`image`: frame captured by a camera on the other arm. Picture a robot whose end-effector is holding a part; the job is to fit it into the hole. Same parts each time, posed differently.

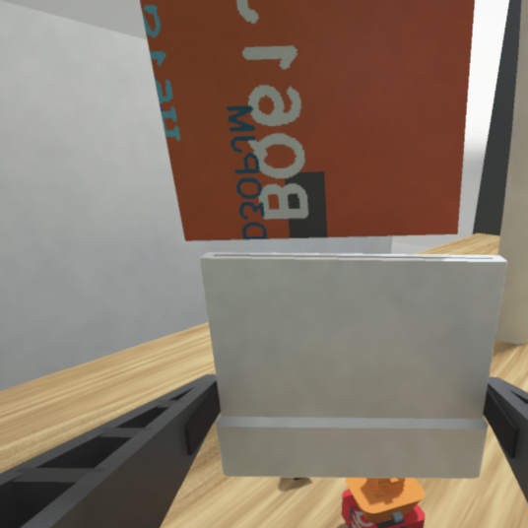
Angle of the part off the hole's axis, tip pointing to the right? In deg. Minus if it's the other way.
2
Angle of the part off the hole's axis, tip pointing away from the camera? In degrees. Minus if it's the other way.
0
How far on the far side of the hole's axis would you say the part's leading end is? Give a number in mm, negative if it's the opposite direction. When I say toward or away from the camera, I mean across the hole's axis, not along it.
3.4

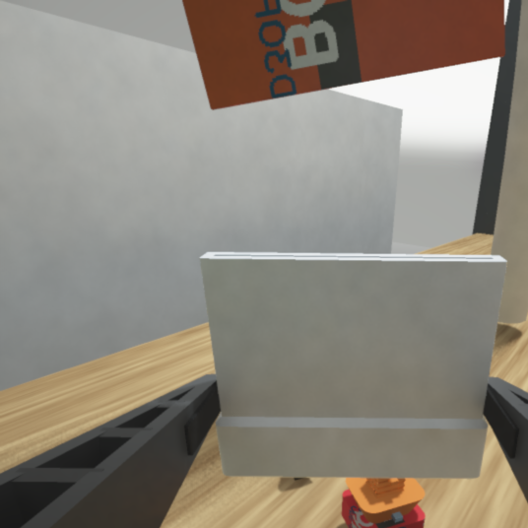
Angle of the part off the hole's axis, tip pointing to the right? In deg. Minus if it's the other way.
10
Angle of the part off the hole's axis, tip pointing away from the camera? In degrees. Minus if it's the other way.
1
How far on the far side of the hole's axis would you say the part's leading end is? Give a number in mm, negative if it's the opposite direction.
7.7

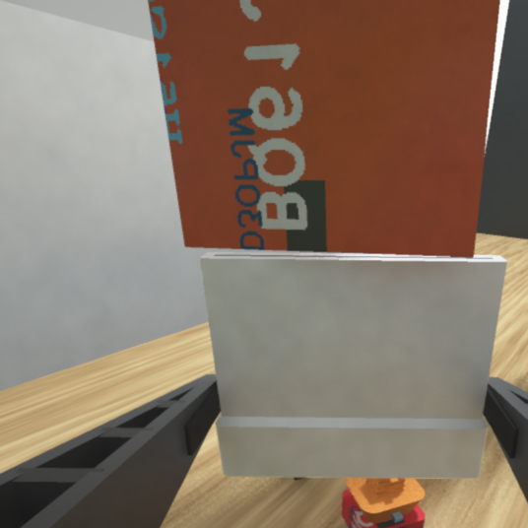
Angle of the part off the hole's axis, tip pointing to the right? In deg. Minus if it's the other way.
1
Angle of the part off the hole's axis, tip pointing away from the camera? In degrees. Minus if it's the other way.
-2
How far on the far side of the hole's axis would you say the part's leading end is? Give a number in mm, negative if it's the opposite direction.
-5.3

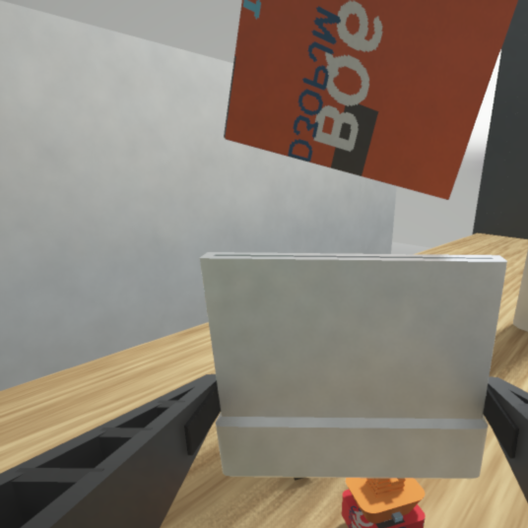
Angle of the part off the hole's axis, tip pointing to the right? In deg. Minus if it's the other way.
-15
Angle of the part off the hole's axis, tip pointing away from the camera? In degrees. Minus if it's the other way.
0
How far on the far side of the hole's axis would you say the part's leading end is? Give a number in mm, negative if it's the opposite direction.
10.9

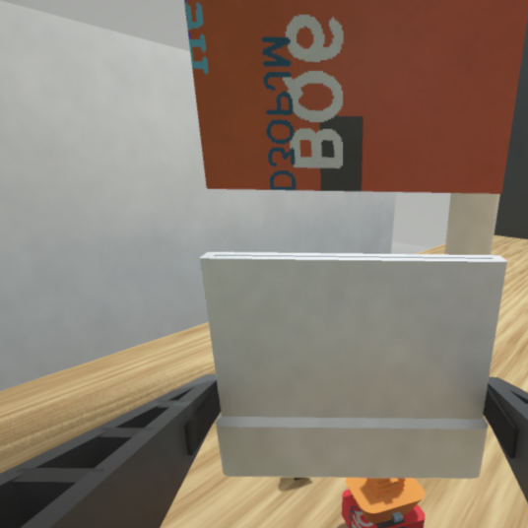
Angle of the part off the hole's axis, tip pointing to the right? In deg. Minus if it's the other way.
0
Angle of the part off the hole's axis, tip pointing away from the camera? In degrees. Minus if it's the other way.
0
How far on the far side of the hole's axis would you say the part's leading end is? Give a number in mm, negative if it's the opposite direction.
0.1

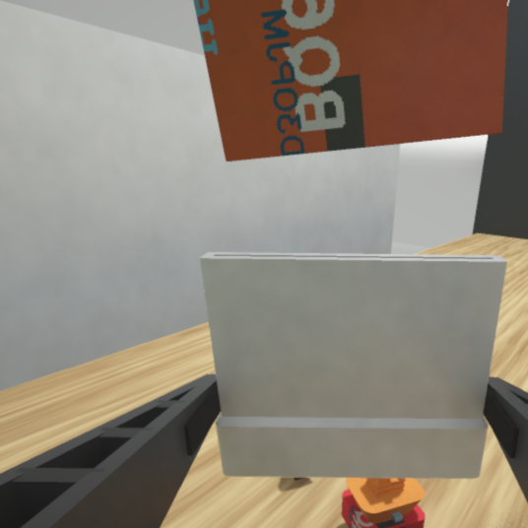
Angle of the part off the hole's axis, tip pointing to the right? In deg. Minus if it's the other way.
6
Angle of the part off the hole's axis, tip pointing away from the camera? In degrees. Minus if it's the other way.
0
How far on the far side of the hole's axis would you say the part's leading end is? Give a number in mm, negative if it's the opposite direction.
9.0

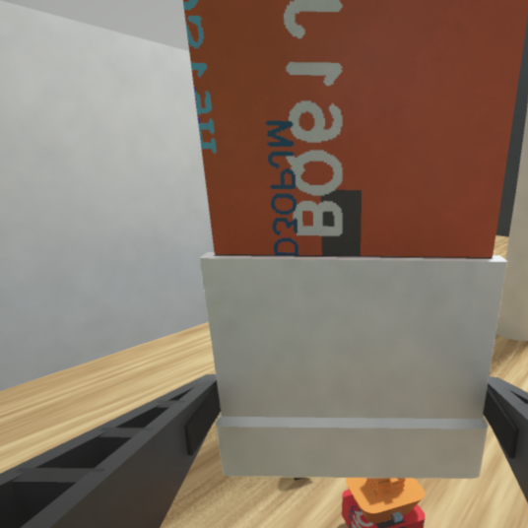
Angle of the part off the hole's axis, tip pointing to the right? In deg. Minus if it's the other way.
0
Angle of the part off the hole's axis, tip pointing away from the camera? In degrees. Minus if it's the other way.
0
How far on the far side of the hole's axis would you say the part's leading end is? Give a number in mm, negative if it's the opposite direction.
0.0

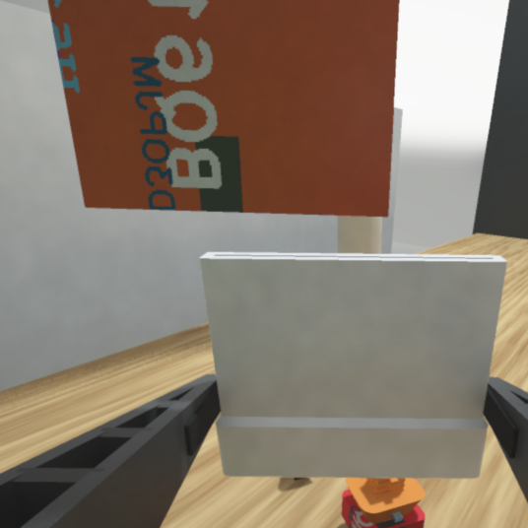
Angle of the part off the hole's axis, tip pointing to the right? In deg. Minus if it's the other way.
-2
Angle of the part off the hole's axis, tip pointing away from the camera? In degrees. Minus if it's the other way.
-4
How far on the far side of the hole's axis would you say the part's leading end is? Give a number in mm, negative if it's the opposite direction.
-1.5
